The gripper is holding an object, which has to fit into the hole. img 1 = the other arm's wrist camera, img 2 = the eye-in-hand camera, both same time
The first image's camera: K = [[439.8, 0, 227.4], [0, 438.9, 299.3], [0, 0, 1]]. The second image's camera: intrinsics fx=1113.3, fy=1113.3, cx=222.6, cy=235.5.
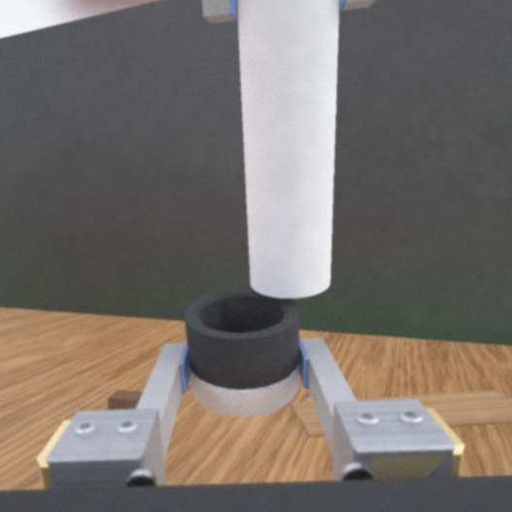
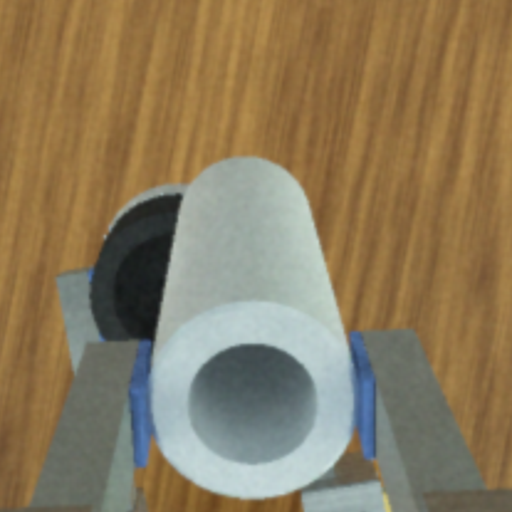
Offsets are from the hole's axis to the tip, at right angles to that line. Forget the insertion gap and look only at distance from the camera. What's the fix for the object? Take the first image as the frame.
Move it toward the camera.
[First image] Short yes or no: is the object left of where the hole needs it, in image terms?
No
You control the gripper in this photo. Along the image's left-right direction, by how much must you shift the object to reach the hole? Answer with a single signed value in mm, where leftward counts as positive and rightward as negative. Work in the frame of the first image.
+15.4 mm
